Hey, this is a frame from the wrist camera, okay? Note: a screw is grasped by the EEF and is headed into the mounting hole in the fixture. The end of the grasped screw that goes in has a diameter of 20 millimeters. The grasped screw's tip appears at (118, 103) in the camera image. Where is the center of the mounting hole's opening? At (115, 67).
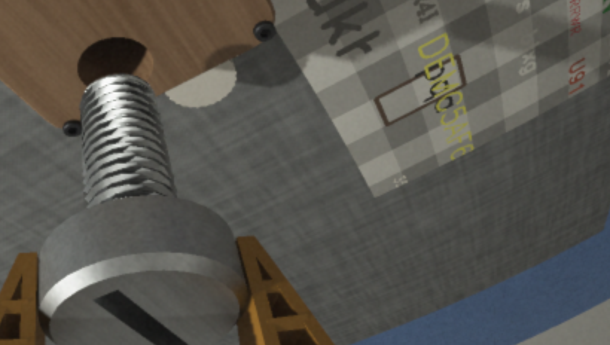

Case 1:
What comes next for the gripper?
Tilt the screw's rear end 6 deg to the far side, pivoting on its tip. Move the screw 2.0 mm to the far side. Then push it straight in.
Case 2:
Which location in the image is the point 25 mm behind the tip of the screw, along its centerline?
(127, 172)
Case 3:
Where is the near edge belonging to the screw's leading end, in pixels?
(114, 74)
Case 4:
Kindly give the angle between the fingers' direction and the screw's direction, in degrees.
6
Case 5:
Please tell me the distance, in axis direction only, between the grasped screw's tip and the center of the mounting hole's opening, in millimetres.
16.2
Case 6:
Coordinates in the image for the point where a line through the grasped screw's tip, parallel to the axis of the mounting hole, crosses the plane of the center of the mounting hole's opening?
(112, 61)
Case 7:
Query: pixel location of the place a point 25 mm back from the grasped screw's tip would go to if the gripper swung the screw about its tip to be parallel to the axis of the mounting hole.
(127, 181)
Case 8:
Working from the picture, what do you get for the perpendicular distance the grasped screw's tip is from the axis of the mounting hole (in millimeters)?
2.1
